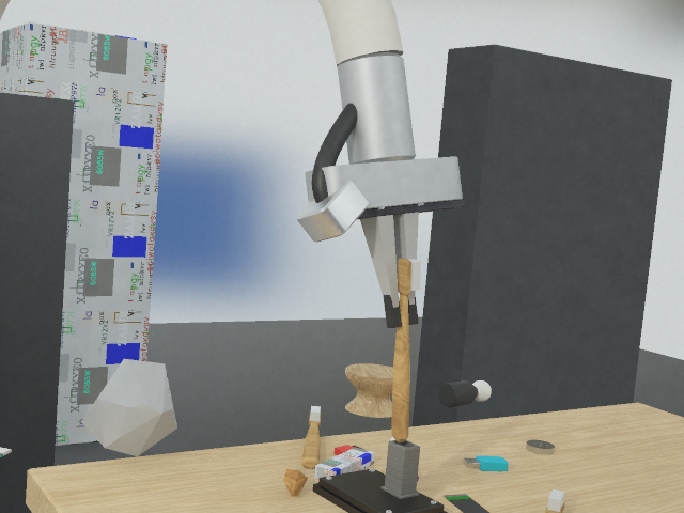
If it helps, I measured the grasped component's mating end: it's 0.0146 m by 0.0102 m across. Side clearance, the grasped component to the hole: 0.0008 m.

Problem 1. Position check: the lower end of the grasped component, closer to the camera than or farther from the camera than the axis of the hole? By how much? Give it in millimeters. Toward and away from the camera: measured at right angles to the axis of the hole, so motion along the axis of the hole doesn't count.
Unclear from this view: probably between 2 mm farther and 13 mm farther. A closer look or another angle would help.
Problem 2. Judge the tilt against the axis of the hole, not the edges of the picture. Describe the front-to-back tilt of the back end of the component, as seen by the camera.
Leaning toward the camera
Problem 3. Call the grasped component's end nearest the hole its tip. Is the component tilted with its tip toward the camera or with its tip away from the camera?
It's tilted 8.4° with its tip away from the camera.
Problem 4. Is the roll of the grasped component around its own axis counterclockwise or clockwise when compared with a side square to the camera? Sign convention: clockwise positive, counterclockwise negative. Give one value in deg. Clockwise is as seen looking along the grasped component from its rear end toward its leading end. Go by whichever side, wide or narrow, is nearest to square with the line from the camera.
-35.7
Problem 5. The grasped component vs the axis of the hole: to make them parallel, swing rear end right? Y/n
yes
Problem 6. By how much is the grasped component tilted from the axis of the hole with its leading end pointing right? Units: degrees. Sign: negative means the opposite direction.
3.5
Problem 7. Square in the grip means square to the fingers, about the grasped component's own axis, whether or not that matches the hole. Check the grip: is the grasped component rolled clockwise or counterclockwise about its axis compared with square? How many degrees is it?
0.0°
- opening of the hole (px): (404, 443)
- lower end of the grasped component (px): (399, 440)
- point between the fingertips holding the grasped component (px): (402, 325)
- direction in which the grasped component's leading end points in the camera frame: [-0.01, 0.97, 0.24]
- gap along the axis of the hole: 1 mm
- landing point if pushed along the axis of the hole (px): (399, 441)
